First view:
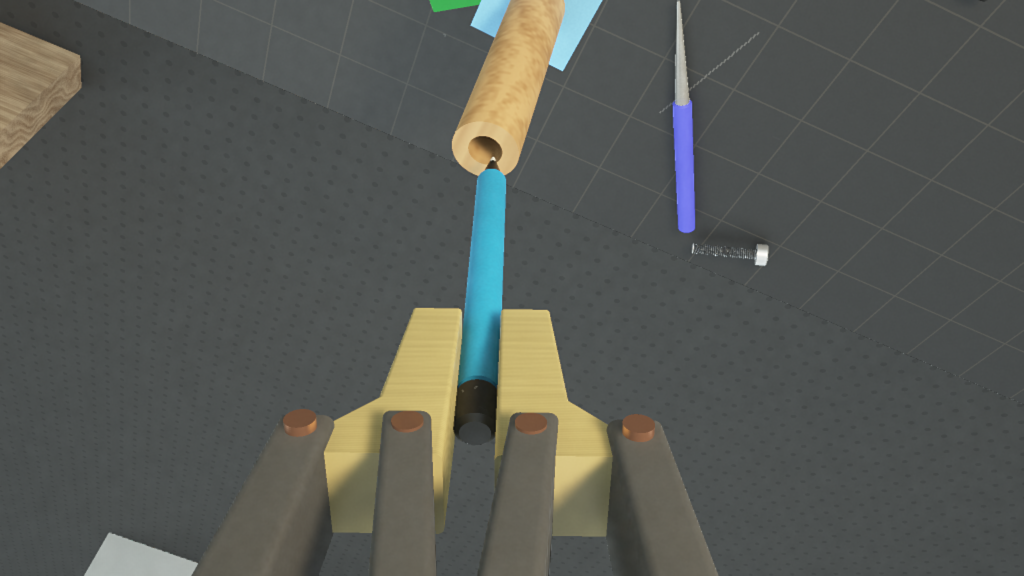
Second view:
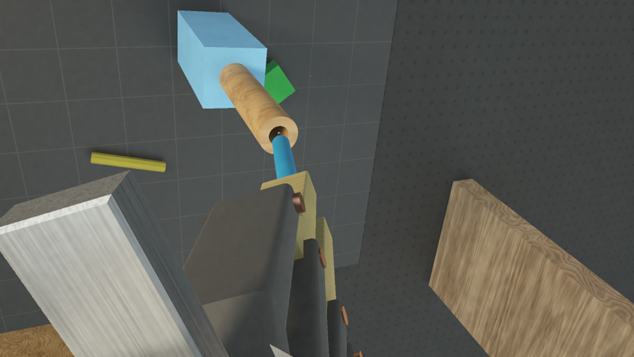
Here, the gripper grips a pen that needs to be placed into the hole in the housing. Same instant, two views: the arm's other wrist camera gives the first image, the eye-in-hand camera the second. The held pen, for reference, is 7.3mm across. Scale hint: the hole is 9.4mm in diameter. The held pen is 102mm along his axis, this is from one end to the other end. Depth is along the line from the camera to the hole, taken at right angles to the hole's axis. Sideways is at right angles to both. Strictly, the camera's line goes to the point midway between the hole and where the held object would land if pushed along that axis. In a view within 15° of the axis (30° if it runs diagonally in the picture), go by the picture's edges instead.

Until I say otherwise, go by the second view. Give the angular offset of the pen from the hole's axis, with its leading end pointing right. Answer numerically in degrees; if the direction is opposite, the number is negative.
9
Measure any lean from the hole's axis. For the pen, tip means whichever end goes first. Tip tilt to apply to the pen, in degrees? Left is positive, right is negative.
+9°
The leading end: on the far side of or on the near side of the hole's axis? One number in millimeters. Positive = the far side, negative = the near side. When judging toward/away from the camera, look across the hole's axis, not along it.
-2.7
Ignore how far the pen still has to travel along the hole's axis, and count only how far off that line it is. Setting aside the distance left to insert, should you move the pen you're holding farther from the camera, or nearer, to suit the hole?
Farther
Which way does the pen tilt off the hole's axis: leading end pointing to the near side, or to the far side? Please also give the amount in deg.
far side, 14 degrees
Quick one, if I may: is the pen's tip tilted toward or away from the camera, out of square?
Away
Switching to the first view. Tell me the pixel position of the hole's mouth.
[485, 150]
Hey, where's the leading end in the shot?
[493, 158]
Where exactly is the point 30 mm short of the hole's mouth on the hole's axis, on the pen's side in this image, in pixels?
[458, 224]
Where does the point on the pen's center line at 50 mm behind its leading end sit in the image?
[486, 259]
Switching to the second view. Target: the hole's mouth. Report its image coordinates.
[278, 135]
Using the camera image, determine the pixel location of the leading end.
[278, 133]
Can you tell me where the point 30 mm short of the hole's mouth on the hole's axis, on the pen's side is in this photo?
[302, 166]
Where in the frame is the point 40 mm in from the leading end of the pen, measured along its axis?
[285, 167]
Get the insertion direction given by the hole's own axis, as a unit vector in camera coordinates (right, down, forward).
[-0.37, -0.47, 0.80]
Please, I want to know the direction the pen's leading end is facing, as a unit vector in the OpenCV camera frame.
[-0.13, -0.40, 0.91]
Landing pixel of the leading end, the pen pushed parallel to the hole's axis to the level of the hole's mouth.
[276, 130]
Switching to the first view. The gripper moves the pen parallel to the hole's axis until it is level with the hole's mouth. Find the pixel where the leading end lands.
[495, 151]
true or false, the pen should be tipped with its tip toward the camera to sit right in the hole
true
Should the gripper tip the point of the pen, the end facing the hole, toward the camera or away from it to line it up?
Toward the camera
